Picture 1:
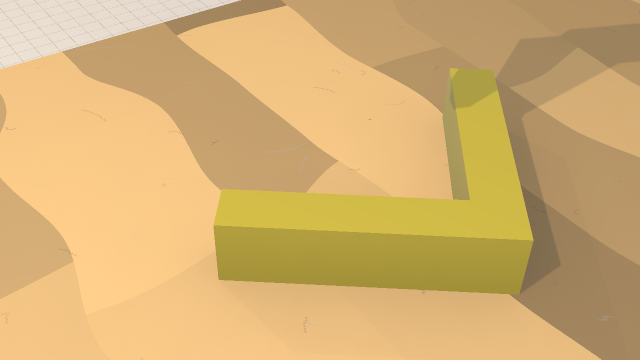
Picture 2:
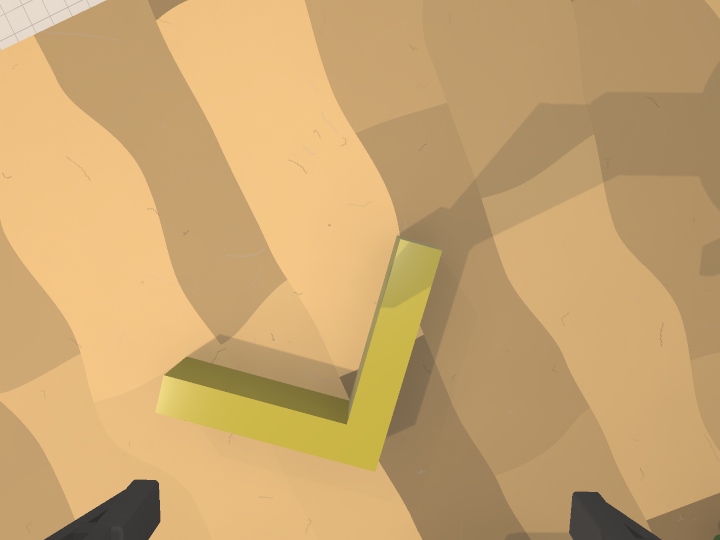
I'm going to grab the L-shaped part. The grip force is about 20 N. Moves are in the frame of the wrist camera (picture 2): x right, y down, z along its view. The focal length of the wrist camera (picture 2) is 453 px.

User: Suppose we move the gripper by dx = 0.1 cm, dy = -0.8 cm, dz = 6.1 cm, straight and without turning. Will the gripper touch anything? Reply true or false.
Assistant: false

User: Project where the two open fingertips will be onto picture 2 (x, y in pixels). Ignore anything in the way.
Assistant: [237, 393] and [495, 399]

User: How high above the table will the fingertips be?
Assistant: 3.2 cm

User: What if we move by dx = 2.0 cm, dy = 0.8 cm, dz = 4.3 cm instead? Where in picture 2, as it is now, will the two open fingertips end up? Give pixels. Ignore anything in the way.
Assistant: [279, 456] and [568, 464]

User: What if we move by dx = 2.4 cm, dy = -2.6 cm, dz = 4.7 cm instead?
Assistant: [293, 352] and [576, 358]

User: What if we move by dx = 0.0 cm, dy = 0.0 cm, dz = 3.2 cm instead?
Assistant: [207, 446] and [519, 454]

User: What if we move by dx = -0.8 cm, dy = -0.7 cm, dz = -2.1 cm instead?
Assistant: [66, 523] and [578, 538]

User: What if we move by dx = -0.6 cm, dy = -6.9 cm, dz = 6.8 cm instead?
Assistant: [223, 228] and [471, 233]

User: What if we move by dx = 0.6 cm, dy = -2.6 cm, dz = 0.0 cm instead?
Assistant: [187, 387] and [597, 397]

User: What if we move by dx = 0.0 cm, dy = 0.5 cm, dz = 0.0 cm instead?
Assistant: [160, 523] and [569, 535]
